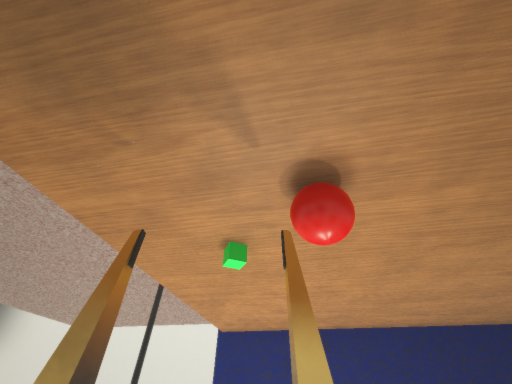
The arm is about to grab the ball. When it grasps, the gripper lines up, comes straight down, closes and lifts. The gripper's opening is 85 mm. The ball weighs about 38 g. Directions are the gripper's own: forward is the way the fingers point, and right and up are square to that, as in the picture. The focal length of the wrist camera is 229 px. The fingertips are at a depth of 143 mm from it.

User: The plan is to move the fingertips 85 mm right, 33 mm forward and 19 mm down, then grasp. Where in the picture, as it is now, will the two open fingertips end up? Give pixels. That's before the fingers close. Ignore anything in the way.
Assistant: [276, 208] and [385, 209]

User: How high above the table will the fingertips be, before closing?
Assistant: 25 mm

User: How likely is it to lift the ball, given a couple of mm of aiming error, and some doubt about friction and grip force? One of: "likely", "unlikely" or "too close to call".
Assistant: likely

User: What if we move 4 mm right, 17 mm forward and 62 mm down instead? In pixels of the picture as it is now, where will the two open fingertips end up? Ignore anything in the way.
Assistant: [181, 253] and [278, 253]

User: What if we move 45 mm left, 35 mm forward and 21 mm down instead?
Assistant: [113, 207] and [219, 208]

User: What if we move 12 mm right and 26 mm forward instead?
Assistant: [174, 199] and [296, 200]

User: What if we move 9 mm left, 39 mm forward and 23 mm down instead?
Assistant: [159, 205] and [264, 206]

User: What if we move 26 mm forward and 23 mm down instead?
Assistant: [166, 217] and [276, 218]

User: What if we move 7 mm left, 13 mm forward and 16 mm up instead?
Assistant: [130, 198] and [269, 199]

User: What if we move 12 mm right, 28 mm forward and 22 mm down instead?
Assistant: [182, 215] and [291, 216]
